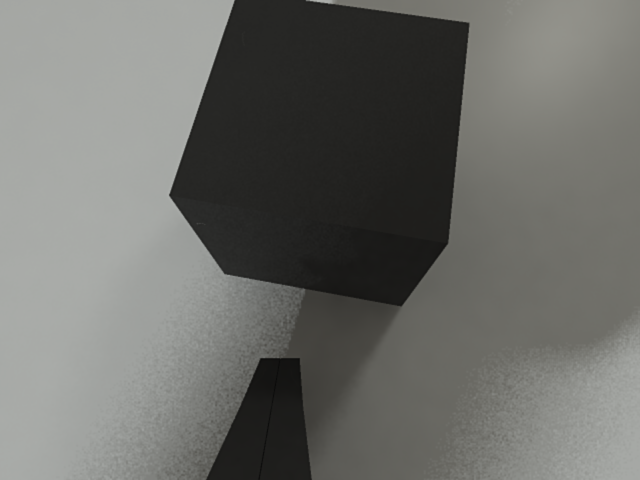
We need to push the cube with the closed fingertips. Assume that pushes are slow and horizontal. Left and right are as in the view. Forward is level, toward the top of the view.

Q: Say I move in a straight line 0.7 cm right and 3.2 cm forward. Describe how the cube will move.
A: It slides along with almost no turn.

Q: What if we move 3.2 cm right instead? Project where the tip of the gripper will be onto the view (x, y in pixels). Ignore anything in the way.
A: (414, 382)

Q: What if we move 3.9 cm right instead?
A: (443, 382)

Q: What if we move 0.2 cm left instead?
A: (271, 382)

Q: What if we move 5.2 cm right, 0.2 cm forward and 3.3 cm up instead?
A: (560, 356)

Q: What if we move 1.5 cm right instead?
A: (343, 382)
